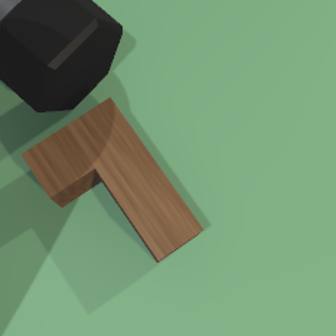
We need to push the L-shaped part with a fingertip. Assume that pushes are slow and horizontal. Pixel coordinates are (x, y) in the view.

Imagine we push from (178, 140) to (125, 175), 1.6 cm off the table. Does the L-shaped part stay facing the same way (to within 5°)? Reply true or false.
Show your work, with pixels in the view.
In the view, it goes mostly left.
The center of mass is at (117, 179).
The push's line passes through the center of mass.
Pushing left, through the center of mass, slides it with almost no turn.
Answer: true
